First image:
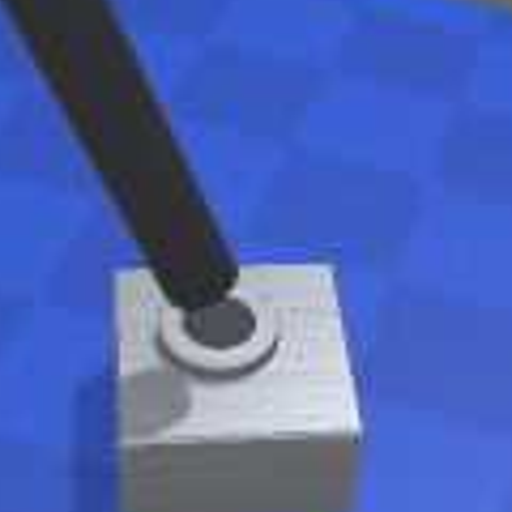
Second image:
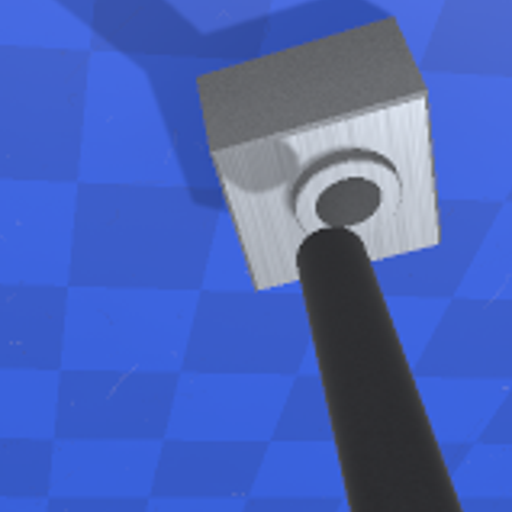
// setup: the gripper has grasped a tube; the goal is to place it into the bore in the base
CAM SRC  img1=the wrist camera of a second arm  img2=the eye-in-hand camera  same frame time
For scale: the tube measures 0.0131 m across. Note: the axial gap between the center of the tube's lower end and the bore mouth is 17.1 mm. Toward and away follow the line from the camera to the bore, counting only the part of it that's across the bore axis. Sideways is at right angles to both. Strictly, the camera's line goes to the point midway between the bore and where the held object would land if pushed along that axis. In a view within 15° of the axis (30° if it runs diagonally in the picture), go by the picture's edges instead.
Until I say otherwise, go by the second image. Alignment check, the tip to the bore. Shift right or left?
right

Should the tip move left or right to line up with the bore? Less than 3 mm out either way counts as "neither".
right

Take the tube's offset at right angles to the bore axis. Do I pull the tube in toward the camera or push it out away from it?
Push it out away from the camera, 4.3 mm.

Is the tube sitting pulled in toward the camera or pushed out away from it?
Pulled in toward the camera, 4.3 mm.

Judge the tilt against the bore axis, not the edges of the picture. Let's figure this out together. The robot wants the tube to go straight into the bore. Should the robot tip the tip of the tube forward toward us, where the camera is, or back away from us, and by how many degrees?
Forward toward us, 20.0 degrees.

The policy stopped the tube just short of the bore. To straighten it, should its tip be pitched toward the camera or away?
Its tip should be pitched toward the camera.

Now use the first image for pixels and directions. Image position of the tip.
[200, 280]

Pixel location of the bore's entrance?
[218, 321]

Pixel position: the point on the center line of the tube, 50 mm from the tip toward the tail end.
[81, 50]

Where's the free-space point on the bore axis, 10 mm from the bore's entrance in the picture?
[220, 282]

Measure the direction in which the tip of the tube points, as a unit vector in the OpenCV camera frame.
[0.34, 0.50, 0.79]

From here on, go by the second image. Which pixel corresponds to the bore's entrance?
[348, 203]

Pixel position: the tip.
[331, 258]

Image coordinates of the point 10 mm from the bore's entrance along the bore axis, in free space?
[359, 237]

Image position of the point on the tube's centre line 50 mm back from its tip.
[376, 412]

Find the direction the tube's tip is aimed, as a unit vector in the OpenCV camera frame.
[0.06, -0.50, 0.86]

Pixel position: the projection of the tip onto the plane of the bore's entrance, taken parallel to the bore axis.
[313, 197]

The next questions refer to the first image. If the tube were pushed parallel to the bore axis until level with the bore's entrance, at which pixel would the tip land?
[199, 348]
